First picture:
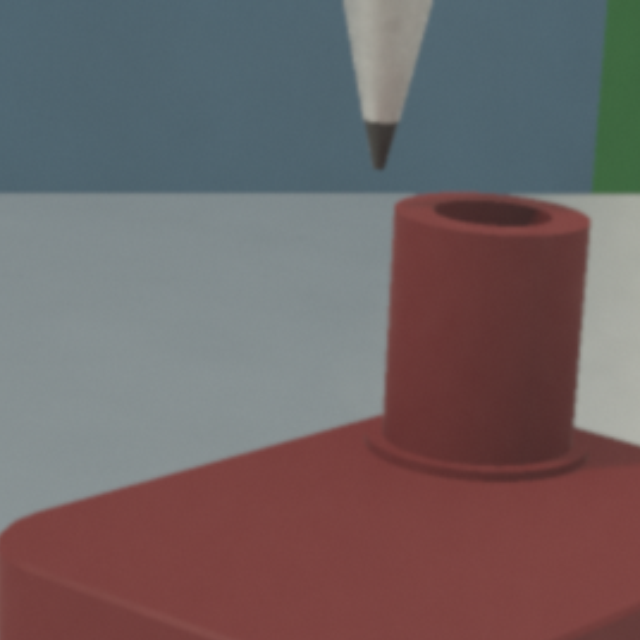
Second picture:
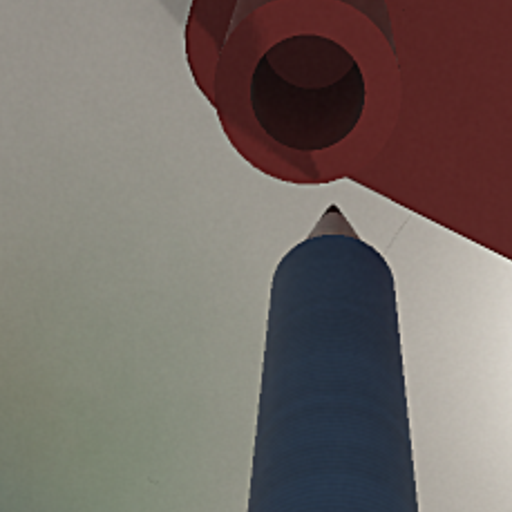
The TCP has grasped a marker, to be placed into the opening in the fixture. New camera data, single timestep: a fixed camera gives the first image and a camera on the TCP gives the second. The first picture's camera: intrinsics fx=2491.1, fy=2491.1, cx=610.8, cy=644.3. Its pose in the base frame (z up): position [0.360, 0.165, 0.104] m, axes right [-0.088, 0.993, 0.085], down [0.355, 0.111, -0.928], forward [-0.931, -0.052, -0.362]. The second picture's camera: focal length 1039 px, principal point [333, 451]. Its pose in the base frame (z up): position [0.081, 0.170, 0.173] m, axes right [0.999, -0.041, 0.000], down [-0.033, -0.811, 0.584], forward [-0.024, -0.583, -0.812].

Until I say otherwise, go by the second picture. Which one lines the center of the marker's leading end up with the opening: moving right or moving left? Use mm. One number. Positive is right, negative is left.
-3.5

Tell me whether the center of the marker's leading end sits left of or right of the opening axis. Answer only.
right

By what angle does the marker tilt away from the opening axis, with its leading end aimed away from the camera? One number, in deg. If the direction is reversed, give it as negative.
0.0

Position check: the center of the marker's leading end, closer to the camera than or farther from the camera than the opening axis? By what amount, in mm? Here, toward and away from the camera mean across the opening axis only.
farther, 12.8 mm

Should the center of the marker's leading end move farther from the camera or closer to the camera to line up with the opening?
closer
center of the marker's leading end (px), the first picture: [378, 168]
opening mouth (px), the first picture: [492, 213]
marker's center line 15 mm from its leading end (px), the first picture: [385, 34]
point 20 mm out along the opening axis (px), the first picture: [504, 36]
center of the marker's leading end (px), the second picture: [333, 209]
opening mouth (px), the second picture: [307, 94]
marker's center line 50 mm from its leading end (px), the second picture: [333, 439]
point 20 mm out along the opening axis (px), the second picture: [303, 152]
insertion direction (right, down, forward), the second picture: [0.00, -0.58, 0.81]
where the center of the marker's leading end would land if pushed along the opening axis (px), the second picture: [333, 196]
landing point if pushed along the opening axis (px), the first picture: [376, 205]
